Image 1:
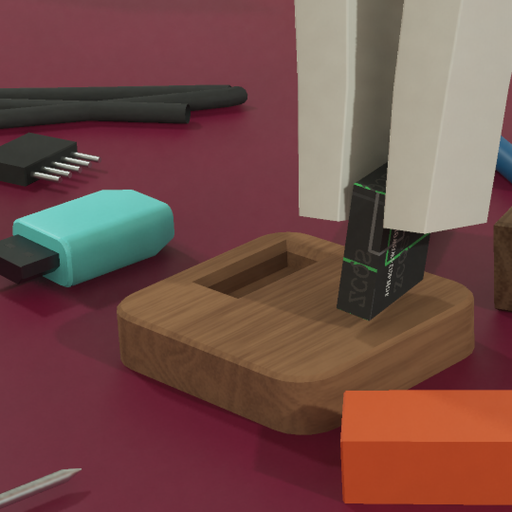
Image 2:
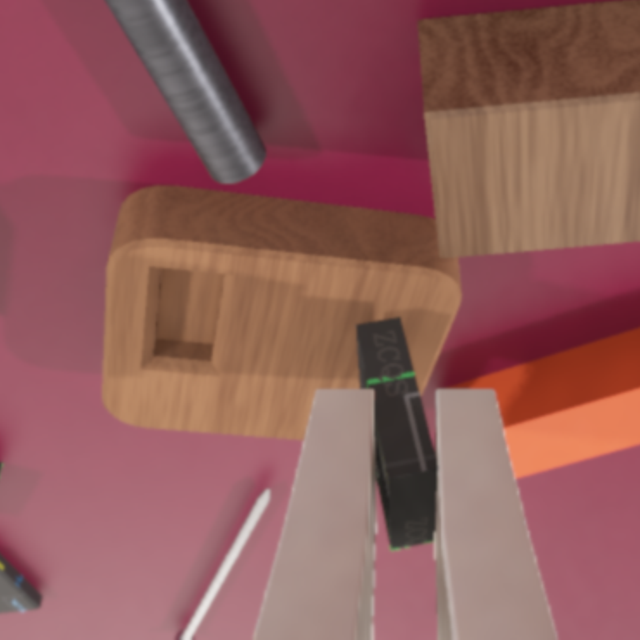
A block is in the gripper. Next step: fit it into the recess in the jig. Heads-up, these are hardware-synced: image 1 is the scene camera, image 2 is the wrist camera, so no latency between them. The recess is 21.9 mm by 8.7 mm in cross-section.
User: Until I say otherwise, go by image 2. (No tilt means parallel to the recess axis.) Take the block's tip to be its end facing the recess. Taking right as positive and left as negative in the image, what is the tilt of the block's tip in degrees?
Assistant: -10°

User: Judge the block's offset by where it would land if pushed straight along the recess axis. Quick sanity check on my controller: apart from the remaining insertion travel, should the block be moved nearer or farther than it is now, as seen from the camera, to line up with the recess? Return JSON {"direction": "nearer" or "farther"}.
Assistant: {"direction": "nearer"}

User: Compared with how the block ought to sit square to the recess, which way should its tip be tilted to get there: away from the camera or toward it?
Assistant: Toward it

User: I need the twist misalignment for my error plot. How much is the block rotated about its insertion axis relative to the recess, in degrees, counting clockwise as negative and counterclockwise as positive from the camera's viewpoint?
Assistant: 13°

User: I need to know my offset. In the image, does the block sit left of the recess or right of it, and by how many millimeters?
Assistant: Right of it, 27.9 mm

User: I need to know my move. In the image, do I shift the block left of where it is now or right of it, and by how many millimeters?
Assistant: Left of it, 27.9 mm
